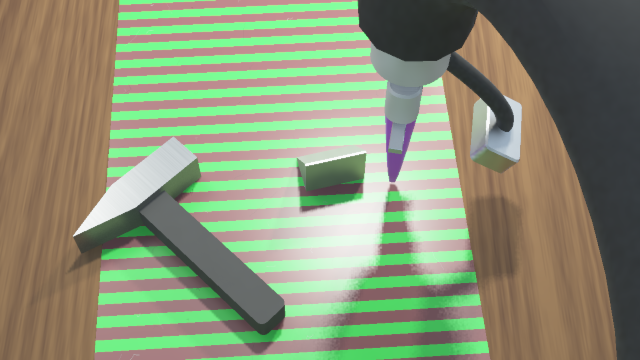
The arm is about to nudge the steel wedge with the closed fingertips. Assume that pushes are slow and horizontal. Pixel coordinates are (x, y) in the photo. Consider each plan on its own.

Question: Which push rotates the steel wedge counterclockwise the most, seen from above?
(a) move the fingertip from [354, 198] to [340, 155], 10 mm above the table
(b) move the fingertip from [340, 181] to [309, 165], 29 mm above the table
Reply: (a)
